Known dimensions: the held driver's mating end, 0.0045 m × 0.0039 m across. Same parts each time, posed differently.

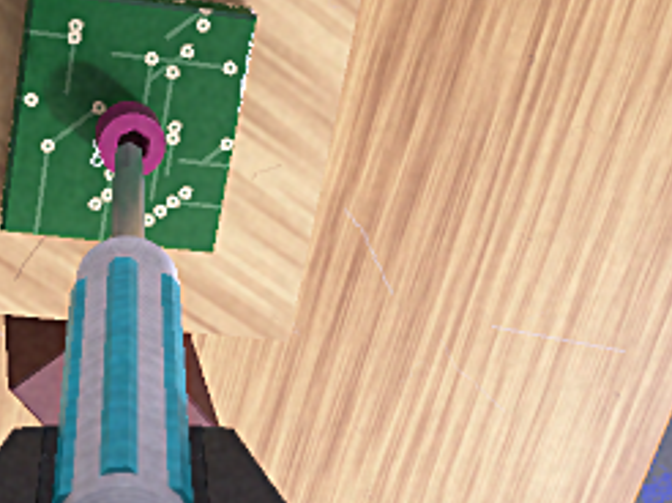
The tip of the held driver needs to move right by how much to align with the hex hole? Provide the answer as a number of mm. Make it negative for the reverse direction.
0.9
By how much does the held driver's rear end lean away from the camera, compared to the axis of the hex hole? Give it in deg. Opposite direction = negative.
1.0
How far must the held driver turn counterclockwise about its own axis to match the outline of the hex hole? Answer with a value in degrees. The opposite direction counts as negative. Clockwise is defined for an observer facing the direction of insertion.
-5.4
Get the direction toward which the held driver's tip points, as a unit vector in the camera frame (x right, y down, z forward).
[0.00, -0.43, 0.90]
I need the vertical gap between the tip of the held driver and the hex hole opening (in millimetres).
5.9

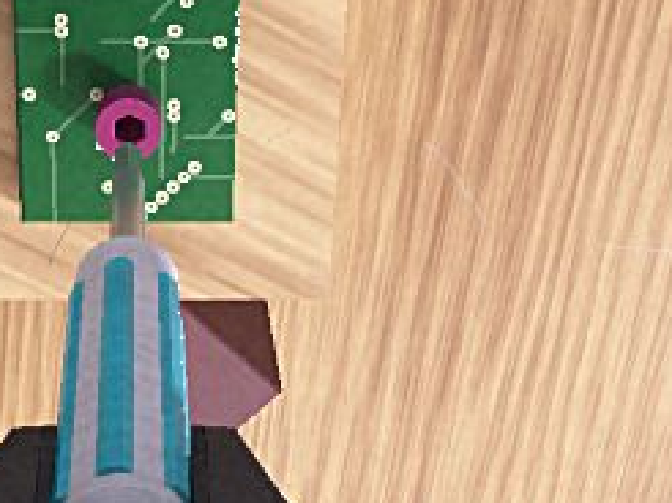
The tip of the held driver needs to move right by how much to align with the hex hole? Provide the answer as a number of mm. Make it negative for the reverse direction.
0.0
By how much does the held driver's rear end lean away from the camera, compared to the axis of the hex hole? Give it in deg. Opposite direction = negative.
0.0
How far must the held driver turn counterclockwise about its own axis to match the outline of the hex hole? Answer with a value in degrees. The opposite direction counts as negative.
0.0
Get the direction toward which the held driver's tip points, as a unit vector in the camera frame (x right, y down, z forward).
[0.00, -0.43, 0.90]
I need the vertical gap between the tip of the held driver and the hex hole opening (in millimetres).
10.2
